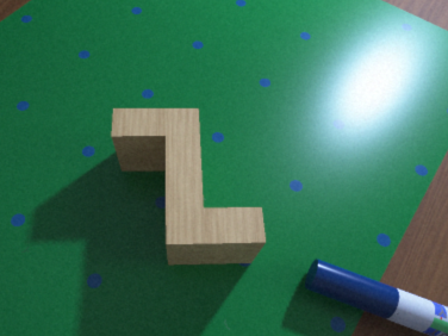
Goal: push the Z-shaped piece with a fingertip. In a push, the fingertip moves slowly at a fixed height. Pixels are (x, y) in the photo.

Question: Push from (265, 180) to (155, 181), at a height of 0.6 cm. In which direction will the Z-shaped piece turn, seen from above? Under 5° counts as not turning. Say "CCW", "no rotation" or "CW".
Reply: CCW
